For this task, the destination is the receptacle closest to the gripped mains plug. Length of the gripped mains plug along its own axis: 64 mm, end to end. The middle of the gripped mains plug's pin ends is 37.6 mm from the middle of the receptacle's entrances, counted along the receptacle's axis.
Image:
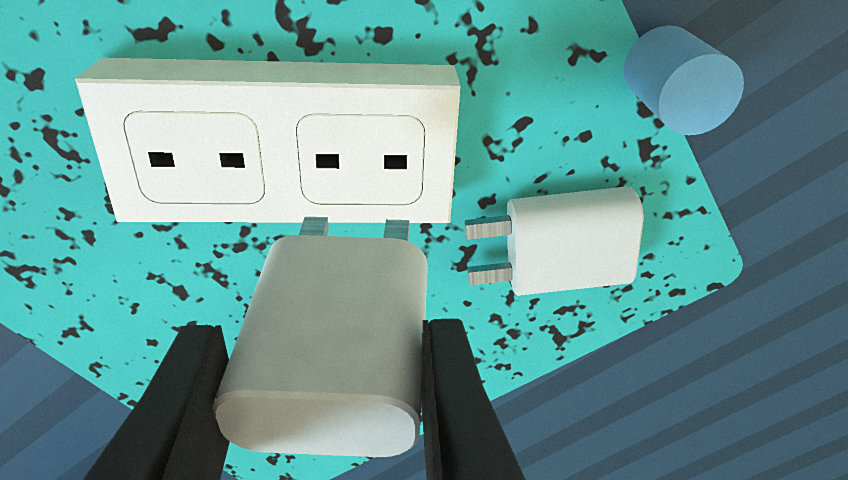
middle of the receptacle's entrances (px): [361, 161]
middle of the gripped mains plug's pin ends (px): [357, 222]
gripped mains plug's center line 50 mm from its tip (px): [327, 370]
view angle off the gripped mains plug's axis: 38.6 degrees
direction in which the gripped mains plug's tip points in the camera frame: [0.04, -0.63, 0.77]
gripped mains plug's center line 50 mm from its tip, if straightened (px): [348, 354]
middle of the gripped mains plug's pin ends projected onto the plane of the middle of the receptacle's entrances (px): [361, 160]
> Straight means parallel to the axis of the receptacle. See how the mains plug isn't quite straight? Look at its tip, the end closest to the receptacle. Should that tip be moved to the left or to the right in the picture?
Left
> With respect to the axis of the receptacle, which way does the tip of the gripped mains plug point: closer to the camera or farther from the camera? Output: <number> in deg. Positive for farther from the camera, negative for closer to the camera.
-6.0
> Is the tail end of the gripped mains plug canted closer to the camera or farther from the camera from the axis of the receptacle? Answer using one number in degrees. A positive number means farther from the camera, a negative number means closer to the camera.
6.0
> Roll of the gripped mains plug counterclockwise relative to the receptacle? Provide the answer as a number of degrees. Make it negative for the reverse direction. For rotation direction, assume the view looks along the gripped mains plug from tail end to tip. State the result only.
1.4
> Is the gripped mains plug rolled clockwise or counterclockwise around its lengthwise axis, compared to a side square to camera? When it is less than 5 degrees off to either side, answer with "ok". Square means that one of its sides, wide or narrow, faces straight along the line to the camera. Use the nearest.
counterclockwise
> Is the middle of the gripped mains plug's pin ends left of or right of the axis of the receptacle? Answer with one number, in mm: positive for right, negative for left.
0.0
